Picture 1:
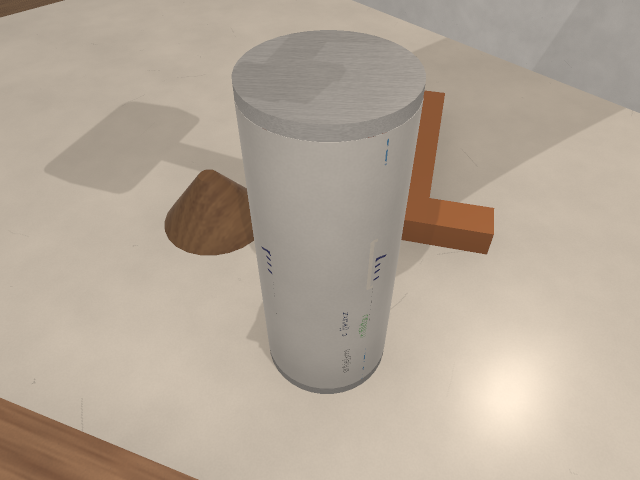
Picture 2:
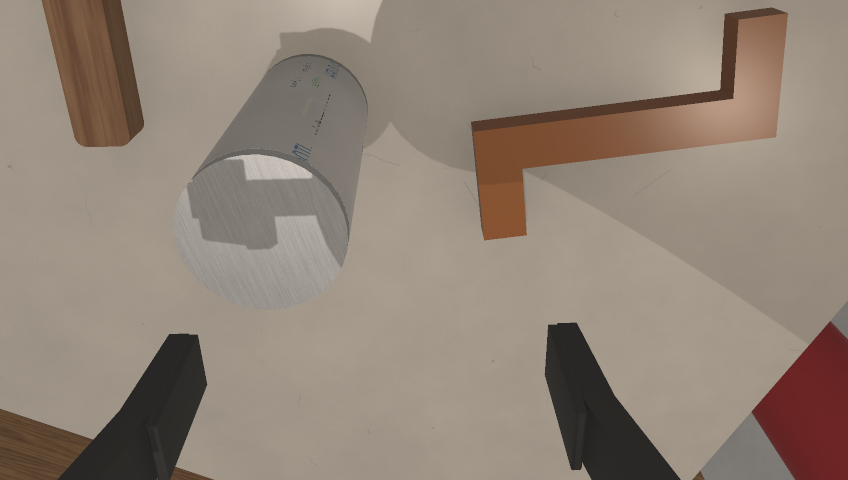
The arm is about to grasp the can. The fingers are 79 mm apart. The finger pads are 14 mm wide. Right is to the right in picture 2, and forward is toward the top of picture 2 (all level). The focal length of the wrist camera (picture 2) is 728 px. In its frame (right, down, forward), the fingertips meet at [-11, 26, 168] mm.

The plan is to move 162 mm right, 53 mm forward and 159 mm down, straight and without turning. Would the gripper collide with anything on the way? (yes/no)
no
